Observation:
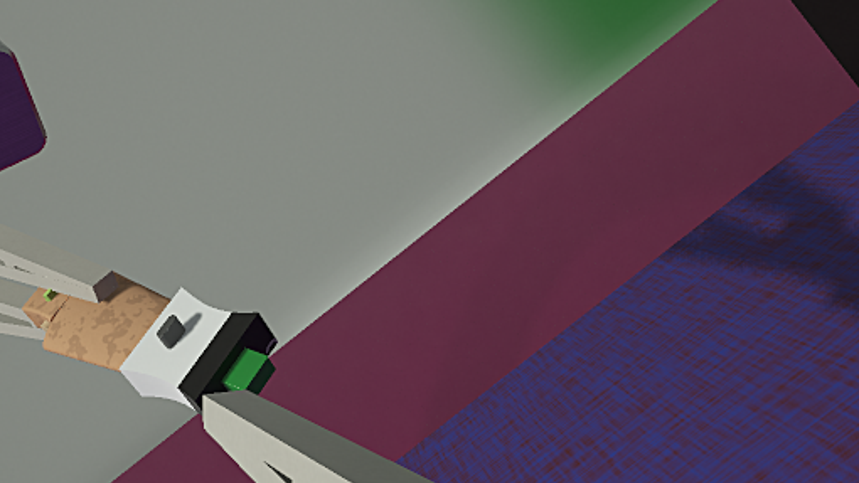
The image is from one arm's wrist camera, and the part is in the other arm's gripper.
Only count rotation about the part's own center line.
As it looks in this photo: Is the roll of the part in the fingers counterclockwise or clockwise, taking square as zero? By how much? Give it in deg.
Counterclockwise, 16°

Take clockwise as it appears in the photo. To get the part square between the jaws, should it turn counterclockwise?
No

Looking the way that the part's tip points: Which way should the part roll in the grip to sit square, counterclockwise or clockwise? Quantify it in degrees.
Counterclockwise, 16°
